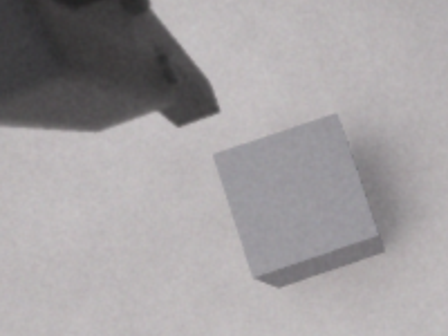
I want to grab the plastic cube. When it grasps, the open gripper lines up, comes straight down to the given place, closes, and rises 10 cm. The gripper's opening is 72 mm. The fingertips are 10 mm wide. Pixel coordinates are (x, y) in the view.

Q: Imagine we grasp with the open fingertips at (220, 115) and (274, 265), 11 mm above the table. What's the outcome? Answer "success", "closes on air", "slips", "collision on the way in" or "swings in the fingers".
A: collision on the way in
